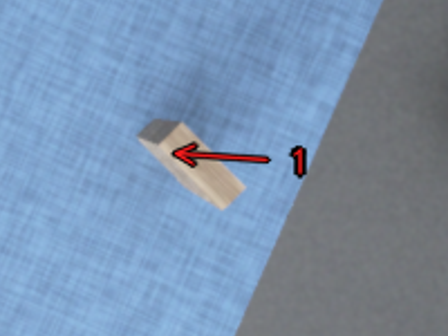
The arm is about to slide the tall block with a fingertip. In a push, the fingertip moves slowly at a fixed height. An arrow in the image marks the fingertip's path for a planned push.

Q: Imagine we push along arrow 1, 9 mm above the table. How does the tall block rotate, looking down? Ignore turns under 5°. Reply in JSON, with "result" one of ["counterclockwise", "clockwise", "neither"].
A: {"result": "clockwise"}
